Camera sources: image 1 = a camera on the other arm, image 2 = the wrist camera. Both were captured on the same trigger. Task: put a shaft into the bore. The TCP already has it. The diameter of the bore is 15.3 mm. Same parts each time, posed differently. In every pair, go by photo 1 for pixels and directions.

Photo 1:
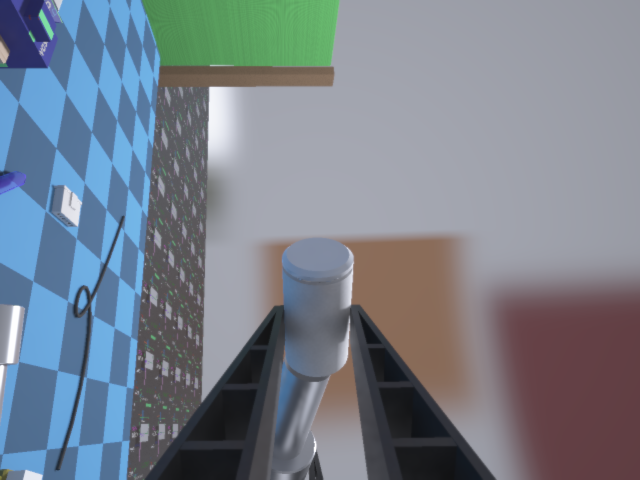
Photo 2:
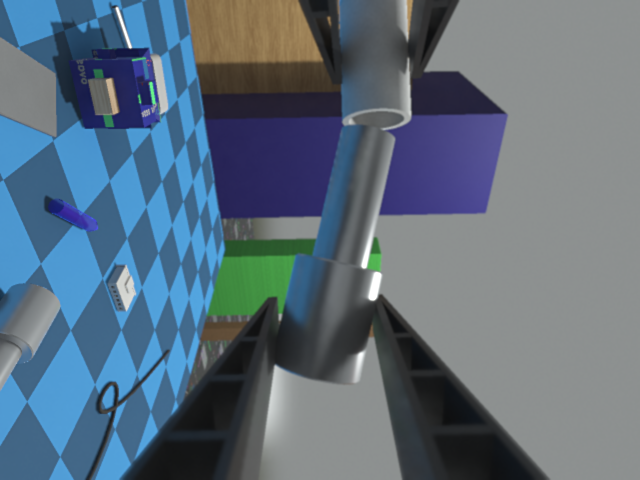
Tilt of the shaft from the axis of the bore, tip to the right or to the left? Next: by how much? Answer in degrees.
14 degrees right

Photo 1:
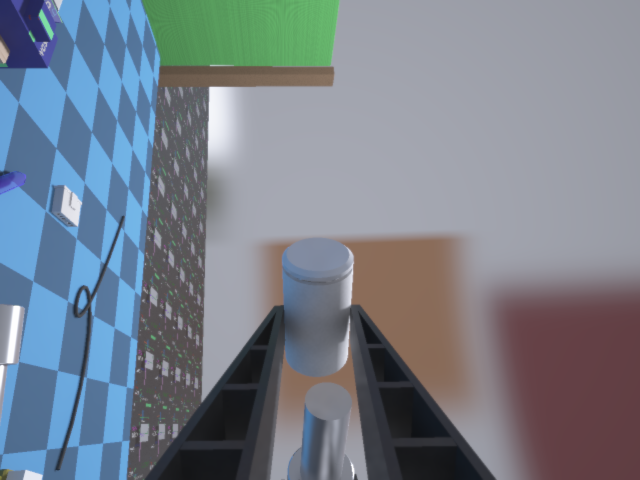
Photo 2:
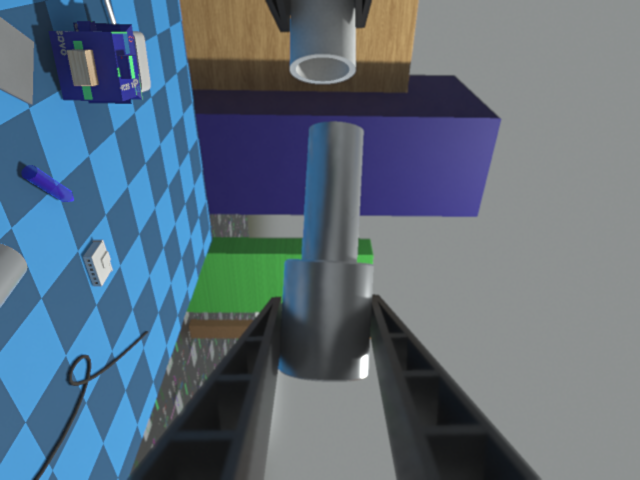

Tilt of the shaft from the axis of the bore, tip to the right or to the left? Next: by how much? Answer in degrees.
3 degrees right

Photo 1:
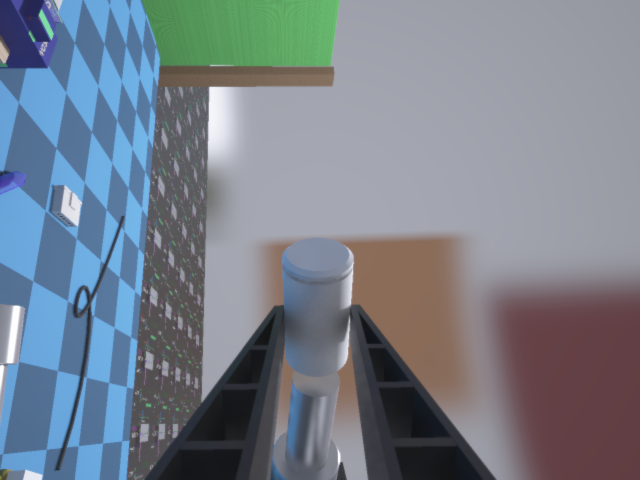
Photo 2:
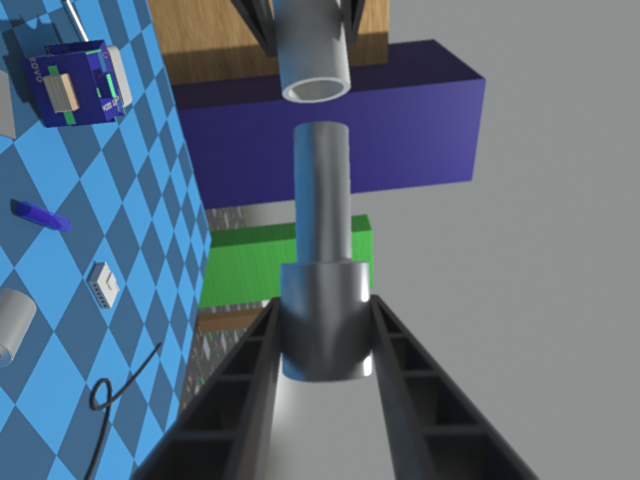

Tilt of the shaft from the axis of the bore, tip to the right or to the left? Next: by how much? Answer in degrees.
5 degrees right

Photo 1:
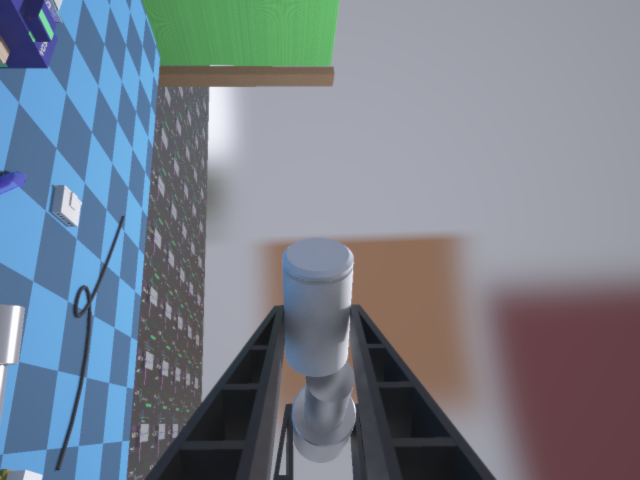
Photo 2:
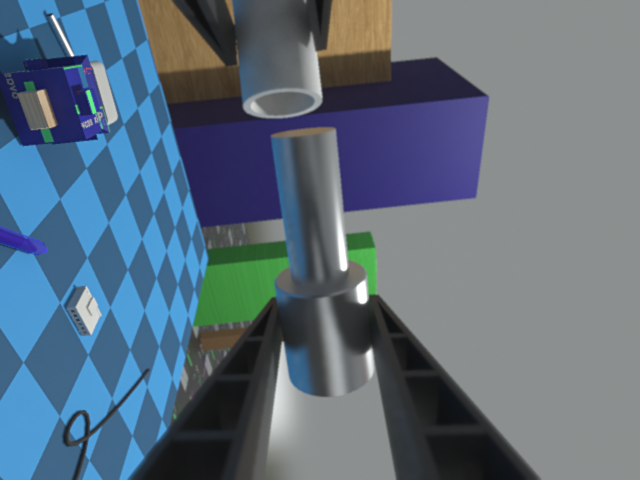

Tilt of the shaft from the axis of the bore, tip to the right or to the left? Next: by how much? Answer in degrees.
2 degrees right

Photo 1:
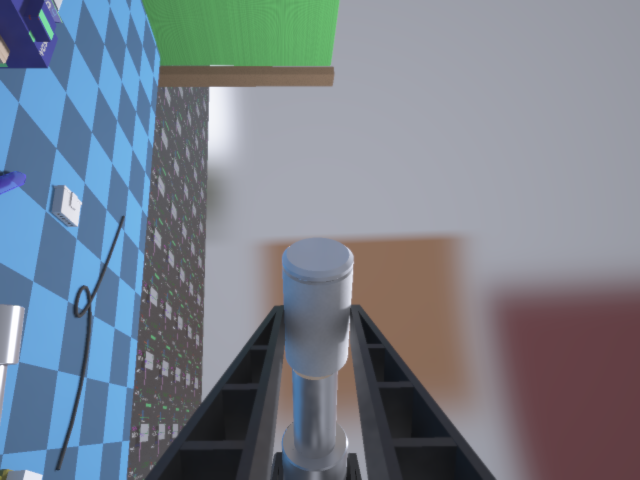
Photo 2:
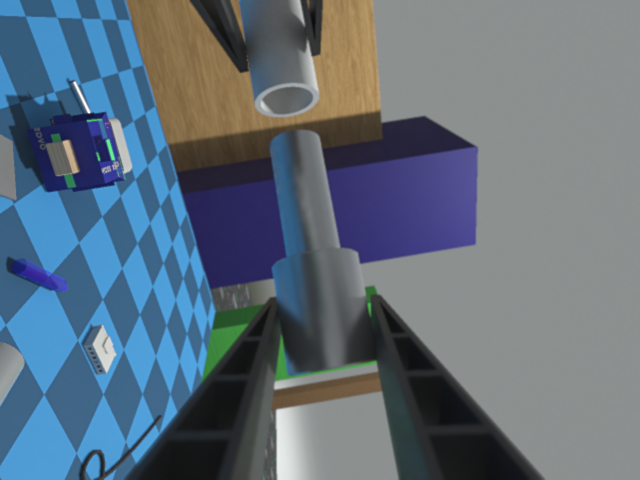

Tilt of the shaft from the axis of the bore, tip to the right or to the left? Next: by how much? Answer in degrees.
0 degrees
